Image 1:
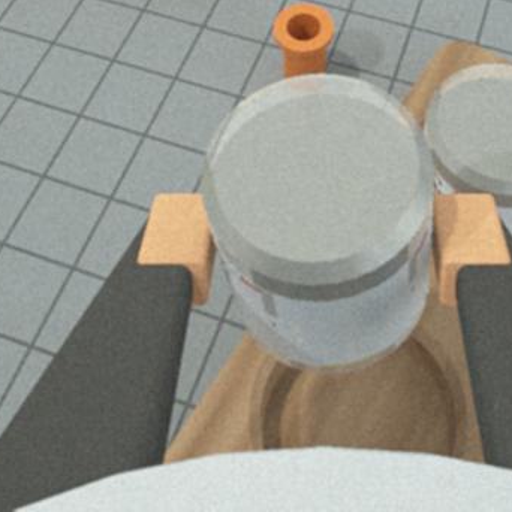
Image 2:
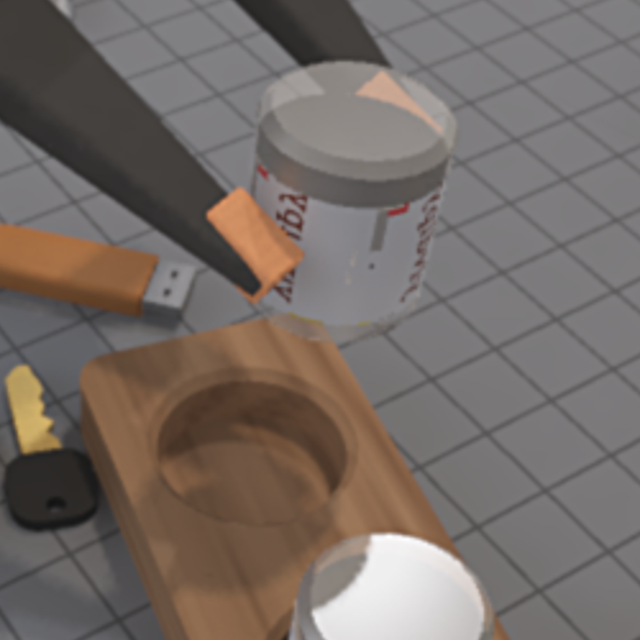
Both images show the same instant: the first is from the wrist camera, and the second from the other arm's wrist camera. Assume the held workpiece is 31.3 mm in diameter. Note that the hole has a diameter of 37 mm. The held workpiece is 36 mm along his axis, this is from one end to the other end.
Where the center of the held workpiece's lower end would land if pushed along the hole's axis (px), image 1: (329, 367)
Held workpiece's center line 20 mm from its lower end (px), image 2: (343, 194)
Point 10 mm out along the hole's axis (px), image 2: (256, 407)
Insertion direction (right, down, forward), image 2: [-0.02, 0.66, 0.75]

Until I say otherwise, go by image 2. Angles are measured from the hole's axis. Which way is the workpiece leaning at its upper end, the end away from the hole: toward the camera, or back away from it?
Back away from it

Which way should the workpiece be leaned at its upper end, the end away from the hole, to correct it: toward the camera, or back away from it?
Toward the camera
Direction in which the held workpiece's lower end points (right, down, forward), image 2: [-0.05, 0.70, 0.71]
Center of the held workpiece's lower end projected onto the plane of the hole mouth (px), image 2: (301, 446)
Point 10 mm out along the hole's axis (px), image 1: (359, 393)
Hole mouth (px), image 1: (358, 411)
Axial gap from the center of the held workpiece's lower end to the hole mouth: 42 mm
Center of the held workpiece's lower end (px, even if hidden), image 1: (331, 277)
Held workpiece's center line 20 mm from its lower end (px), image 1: (323, 219)

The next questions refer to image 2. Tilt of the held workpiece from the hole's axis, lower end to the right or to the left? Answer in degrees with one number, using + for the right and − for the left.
-1

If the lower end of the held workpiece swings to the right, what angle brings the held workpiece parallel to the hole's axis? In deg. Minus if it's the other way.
1
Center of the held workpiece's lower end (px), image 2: (325, 289)
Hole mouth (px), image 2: (252, 442)

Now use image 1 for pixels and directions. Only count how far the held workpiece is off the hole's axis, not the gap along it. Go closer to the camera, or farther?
Closer.

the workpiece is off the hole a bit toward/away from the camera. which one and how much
away, 8 mm
